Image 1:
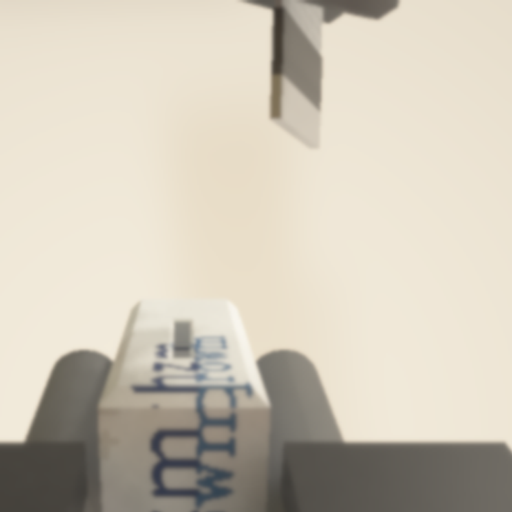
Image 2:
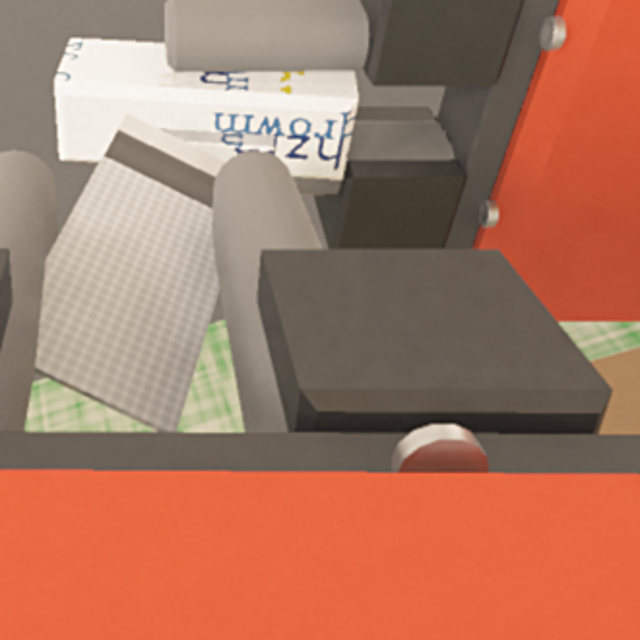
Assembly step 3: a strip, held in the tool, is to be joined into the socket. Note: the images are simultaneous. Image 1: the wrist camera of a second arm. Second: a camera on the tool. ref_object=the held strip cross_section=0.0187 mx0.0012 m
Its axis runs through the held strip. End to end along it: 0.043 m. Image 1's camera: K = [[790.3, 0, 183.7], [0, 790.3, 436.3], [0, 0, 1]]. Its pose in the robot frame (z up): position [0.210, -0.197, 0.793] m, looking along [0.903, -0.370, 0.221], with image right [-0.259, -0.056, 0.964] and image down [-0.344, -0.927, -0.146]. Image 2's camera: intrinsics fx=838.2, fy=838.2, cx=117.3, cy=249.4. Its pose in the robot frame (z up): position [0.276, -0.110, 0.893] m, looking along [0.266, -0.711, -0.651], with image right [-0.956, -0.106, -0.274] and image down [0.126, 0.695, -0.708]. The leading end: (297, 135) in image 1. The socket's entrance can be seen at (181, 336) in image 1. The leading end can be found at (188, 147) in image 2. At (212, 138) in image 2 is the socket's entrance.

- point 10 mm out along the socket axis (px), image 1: (181, 246)
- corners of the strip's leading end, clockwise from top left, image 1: (269, 119), (281, 118), (319, 148), (309, 149)
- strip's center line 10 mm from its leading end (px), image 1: (300, 35)
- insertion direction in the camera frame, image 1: [0.00, 0.94, 0.34]
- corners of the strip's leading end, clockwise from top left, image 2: (126, 112), (254, 175), (250, 181), (123, 119)
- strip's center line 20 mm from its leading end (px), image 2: (149, 241)
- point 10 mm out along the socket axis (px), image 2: (208, 175)
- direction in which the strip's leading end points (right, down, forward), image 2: [0.29, -0.63, 0.73]
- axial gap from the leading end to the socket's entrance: 21 mm
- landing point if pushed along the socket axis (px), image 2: (199, 68)
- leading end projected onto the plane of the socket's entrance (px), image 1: (288, 331)
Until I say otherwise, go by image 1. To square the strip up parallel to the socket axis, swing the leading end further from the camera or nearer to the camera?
further
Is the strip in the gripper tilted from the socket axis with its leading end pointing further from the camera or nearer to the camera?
nearer
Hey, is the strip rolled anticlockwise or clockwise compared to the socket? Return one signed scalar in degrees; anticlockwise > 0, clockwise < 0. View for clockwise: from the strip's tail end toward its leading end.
-21
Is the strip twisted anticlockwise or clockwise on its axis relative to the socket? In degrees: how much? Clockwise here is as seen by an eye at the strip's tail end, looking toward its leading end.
21° clockwise
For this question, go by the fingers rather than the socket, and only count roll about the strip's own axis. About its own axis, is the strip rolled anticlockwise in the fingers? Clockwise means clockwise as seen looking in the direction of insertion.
no
